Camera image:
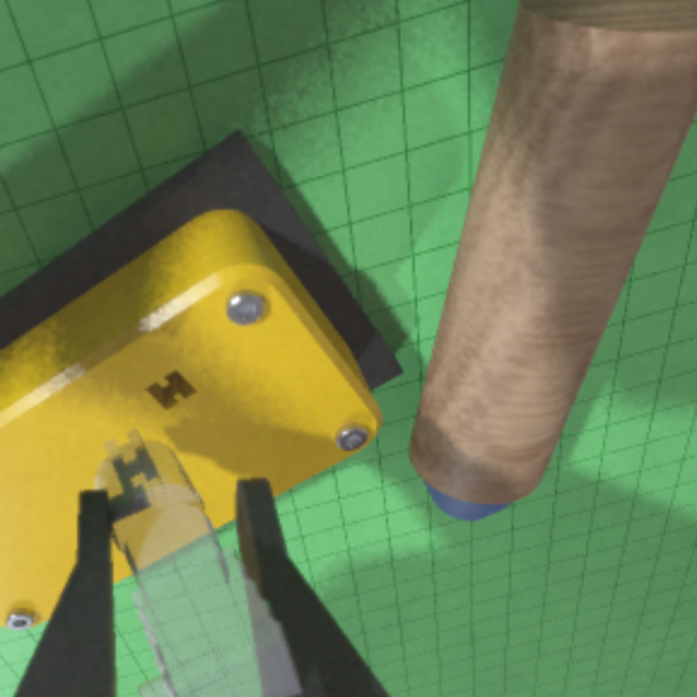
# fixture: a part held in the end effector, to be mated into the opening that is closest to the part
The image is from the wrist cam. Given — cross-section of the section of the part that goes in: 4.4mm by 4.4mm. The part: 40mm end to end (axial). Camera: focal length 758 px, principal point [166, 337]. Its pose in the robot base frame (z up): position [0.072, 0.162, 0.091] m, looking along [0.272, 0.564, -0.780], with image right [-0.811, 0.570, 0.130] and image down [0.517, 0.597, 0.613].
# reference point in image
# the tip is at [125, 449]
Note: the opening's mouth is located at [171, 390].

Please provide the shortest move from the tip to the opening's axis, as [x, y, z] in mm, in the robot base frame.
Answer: [-7.1, 1.8, 0.0]

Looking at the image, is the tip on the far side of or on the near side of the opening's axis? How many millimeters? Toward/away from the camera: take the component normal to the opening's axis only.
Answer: Far side, 2 mm

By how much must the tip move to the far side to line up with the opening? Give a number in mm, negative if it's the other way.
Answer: -2

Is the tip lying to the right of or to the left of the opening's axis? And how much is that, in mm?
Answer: Left, 7 mm

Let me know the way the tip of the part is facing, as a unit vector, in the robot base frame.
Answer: [0.29, 0.15, -0.95]

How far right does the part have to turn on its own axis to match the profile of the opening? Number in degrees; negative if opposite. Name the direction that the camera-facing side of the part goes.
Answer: -20

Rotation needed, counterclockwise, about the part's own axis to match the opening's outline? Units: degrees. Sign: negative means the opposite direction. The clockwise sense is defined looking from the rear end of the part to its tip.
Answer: 20

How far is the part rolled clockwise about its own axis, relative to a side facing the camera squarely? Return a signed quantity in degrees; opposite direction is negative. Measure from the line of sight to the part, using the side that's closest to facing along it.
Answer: 2

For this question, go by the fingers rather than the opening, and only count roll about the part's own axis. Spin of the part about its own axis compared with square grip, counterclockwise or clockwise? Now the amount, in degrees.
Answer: Counterclockwise, 16°

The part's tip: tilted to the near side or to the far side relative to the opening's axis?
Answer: Far side

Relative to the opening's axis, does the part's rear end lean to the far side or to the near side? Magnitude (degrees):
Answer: Near side, 16°

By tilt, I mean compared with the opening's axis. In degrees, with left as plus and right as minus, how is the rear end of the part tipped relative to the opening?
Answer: -10°
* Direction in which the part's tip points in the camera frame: [-0.27, -0.35, 0.90]
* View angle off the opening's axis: 43°
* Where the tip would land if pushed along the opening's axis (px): [120, 409]
